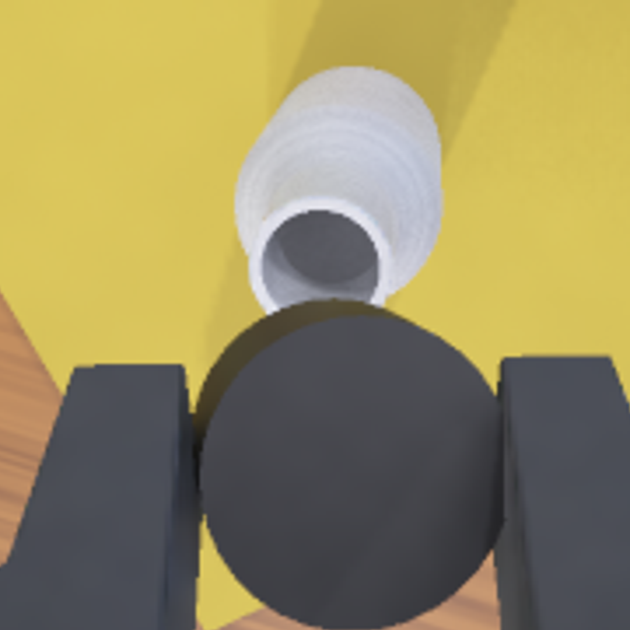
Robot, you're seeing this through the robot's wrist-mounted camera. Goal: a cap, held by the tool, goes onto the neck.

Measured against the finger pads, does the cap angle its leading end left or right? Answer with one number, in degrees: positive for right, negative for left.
-9
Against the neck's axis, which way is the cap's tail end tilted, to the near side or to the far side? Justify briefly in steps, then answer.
Leading end at [330, 437]
10 mm back along its center line: [355, 469]
If it were straight, that would be at [319, 501]
The difference has a component of 36.8 px to the near side
At about 16.16 px/mm, that's 36.8 / 16.16 = 2.3 mm
Its tail end leans asin(2.3 / 10) = 13° that way, so its leading end points to the far side
So: Near side
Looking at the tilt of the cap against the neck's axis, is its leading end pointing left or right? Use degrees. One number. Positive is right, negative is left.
-9
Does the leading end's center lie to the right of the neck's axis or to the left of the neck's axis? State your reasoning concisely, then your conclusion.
Leading end at [330, 437], neck at [320, 268]
Gap along the axis ≈ 35.7 mm
Pushed straight on, it lands at [358, 288]
Its miss has a component of 41.1 px right
Scale that way ≈ 11.32 px/mm
Offset = 41.1 / 11.32 = 3.6 mm
So: Right
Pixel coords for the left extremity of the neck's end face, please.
[249, 251]
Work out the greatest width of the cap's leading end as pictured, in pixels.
282 px
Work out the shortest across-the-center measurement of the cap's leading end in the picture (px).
272 px
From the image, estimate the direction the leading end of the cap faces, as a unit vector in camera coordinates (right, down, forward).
[-0.16, -0.03, 0.99]
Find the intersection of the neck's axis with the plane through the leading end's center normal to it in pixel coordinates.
[279, 410]
